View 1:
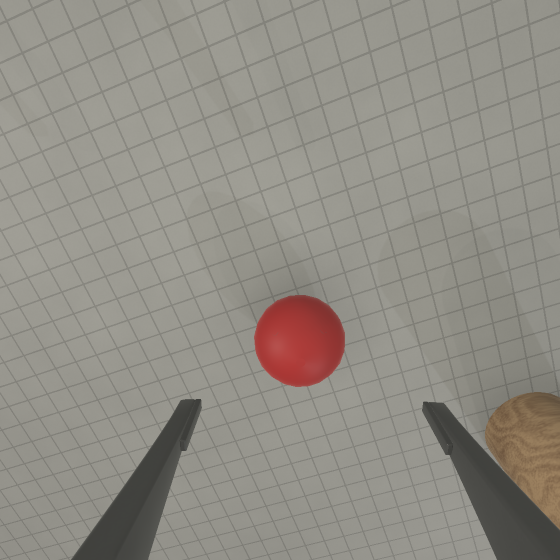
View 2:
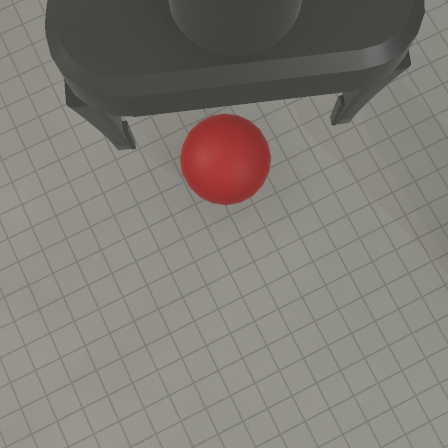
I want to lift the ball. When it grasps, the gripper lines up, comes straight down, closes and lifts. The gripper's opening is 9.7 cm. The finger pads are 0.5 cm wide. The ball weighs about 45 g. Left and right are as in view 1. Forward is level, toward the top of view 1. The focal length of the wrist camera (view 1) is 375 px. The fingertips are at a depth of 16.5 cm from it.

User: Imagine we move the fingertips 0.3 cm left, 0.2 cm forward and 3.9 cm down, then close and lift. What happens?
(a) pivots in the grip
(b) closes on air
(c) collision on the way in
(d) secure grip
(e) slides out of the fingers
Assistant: e

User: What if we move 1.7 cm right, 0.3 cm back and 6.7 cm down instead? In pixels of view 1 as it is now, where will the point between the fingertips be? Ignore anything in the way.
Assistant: (333, 342)

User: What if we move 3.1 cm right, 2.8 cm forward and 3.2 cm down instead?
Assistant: (371, 318)

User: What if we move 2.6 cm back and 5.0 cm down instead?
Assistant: (305, 390)

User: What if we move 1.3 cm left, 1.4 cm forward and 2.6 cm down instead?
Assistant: (282, 348)
